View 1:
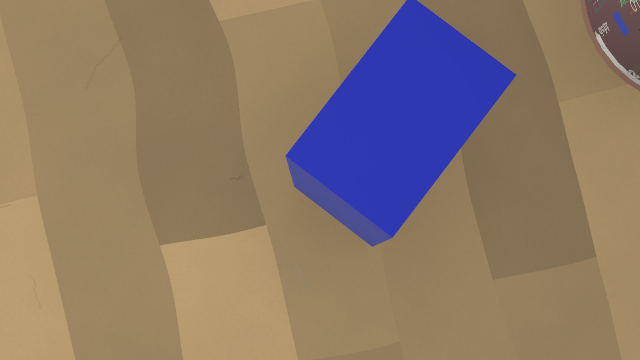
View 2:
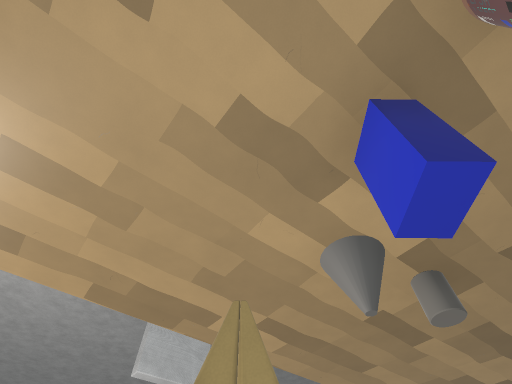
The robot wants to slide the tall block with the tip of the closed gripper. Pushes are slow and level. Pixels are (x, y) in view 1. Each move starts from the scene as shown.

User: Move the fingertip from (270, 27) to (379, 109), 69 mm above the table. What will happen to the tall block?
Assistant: It starts to tip over.

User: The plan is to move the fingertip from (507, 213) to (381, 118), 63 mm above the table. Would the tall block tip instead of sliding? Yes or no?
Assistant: Yes
